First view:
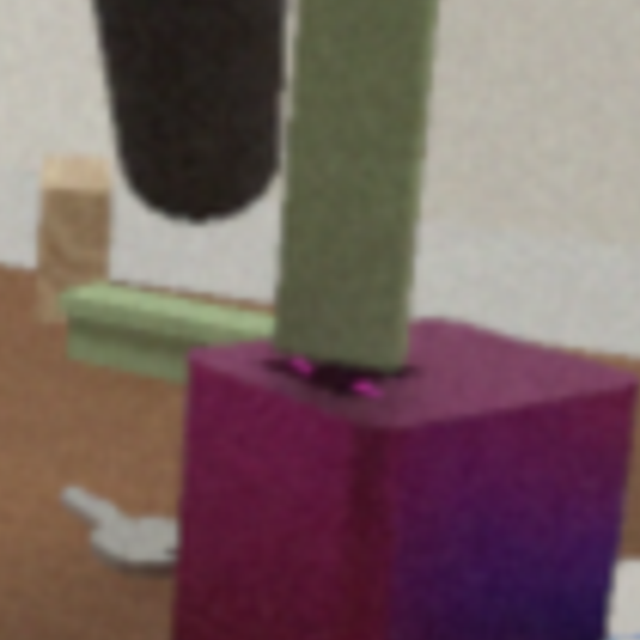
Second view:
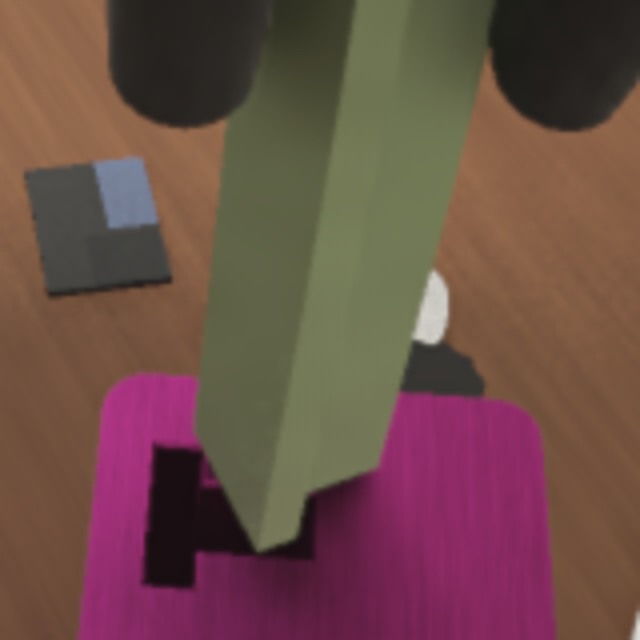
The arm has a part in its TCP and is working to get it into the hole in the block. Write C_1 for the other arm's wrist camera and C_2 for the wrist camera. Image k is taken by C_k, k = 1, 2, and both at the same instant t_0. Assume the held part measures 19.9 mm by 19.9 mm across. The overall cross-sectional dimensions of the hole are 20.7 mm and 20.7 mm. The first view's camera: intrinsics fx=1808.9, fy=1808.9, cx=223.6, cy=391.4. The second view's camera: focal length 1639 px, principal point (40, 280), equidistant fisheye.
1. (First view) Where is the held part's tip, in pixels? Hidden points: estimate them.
(354, 350)

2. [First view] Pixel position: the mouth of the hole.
(352, 372)

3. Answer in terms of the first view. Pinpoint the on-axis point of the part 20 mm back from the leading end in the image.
(365, 223)

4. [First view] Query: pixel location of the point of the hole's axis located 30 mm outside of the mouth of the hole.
(369, 173)

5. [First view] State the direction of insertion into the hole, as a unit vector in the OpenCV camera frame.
[-0.06, 0.96, 0.27]

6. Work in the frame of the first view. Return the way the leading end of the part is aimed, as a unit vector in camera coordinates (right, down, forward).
[-0.06, 0.96, 0.27]

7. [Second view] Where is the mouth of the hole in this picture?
(231, 518)

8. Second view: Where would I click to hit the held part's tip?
(293, 467)

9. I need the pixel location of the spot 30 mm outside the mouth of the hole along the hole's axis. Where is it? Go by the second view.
(253, 380)

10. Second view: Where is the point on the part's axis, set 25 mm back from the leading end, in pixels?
(317, 353)

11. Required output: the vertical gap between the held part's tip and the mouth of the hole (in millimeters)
0.6

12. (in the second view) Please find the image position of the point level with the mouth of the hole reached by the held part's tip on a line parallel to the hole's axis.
(292, 470)

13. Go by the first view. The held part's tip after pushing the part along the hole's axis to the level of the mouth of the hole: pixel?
(353, 354)

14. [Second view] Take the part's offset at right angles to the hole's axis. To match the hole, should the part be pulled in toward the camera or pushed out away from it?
Pulled in

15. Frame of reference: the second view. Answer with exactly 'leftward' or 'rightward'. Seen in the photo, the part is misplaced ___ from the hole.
rightward

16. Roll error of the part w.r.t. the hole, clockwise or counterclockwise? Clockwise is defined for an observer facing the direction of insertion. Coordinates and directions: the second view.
Counterclockwise

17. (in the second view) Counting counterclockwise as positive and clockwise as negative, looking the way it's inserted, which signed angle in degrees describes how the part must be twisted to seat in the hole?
-27.0°
